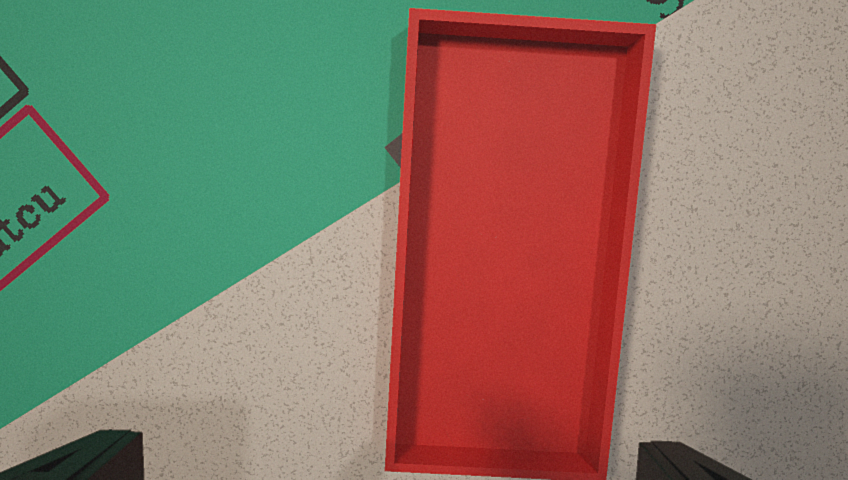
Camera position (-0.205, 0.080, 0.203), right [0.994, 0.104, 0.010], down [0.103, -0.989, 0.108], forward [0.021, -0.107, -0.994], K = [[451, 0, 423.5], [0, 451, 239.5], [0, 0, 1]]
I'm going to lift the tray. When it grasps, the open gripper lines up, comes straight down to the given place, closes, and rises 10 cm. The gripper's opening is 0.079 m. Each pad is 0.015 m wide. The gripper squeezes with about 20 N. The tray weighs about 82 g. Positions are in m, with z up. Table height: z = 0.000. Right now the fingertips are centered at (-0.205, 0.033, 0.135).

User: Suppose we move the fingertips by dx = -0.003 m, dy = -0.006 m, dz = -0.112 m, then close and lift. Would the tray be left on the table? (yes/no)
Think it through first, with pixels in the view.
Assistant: Open fingertips: (303, 316) and (496, 321)
Their height above the table: 0.023 m
Way in: clear.
Between the pads: nothing. They close 0.005 m short of it.
Answer: yes
